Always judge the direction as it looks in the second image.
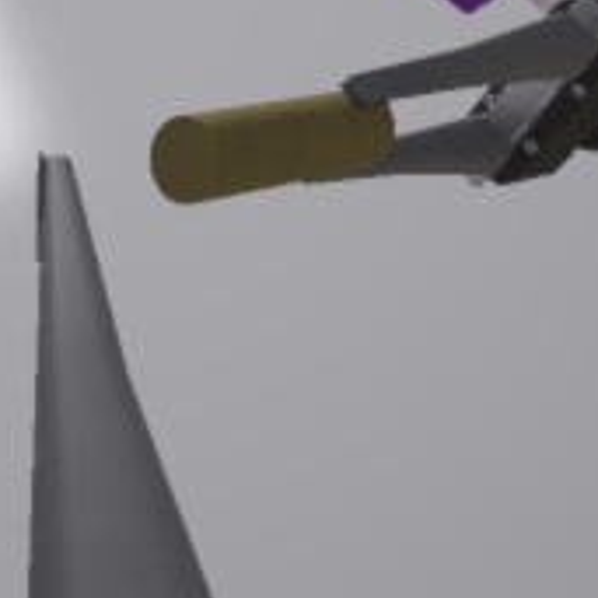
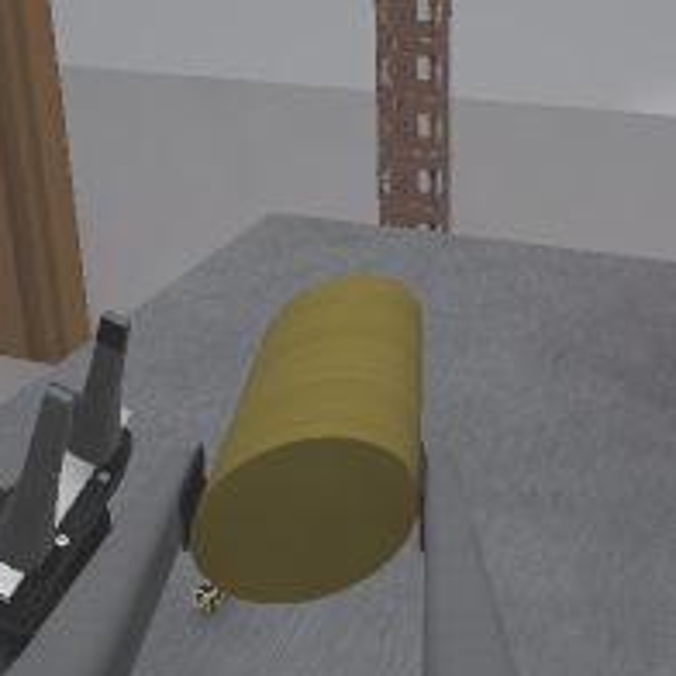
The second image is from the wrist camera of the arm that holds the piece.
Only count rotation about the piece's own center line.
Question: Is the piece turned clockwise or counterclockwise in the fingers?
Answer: Counterclockwise
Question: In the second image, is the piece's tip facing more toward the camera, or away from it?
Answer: Away
